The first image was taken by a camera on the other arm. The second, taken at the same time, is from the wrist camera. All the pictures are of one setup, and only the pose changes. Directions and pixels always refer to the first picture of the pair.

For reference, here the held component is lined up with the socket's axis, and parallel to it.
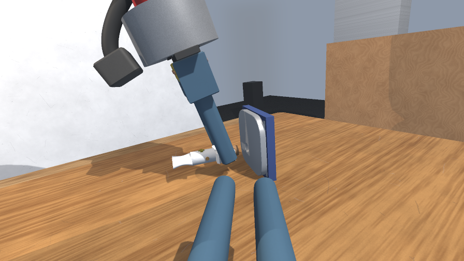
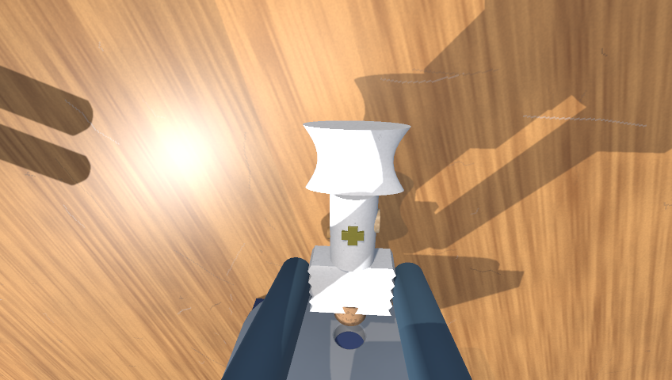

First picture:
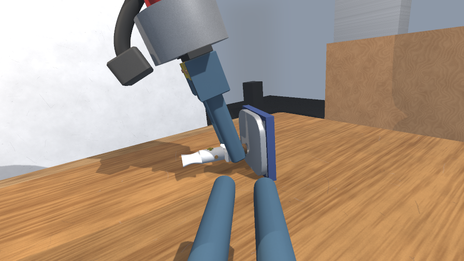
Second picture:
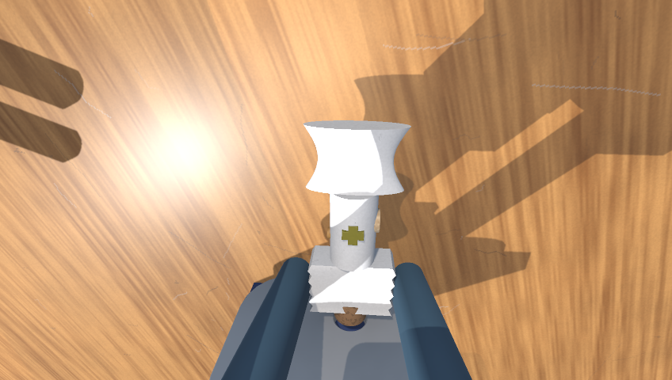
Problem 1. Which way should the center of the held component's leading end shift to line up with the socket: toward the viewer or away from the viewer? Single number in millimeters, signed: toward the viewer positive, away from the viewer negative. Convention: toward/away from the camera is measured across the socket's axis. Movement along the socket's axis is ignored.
-0.1
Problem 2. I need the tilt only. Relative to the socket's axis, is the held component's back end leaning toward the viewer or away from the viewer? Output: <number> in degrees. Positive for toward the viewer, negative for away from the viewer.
0
